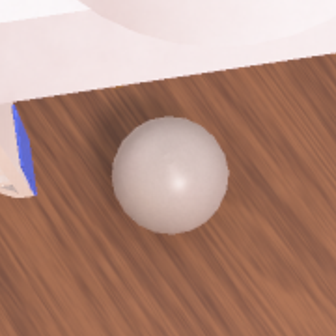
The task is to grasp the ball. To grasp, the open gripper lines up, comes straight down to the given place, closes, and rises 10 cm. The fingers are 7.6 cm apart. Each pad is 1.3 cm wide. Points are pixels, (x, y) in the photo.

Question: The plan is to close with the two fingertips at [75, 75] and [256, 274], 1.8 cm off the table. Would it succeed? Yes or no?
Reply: Yes
